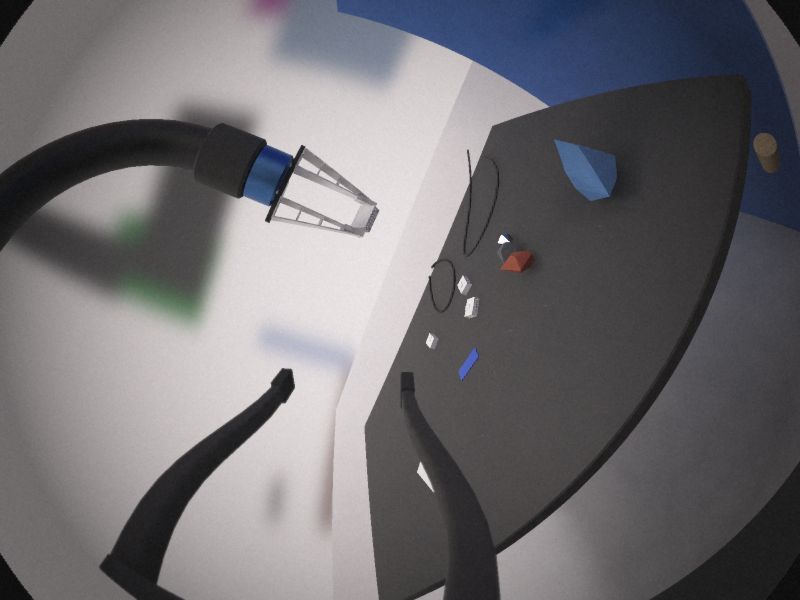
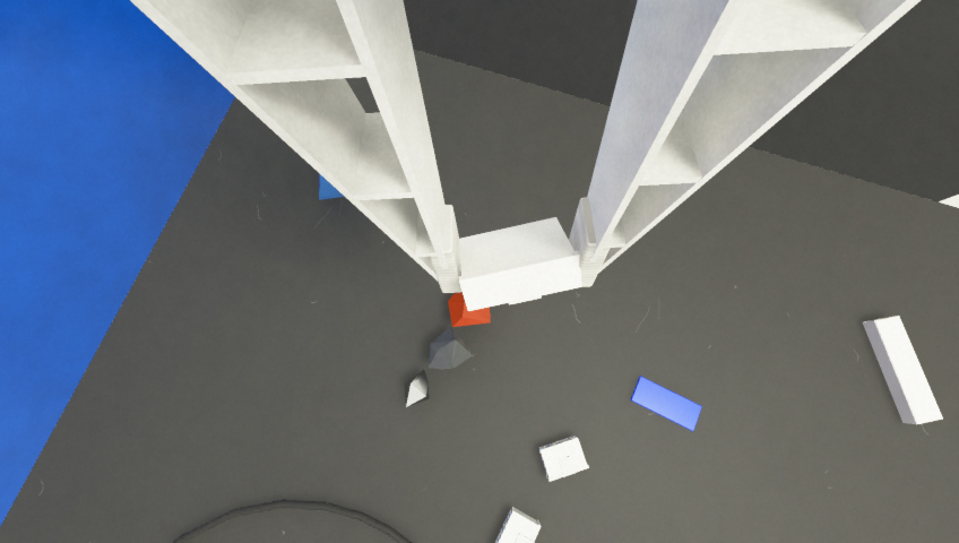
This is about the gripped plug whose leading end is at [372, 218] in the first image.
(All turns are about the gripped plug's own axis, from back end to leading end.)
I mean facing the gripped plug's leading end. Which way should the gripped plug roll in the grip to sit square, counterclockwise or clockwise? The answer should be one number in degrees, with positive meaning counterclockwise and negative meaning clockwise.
+8.2
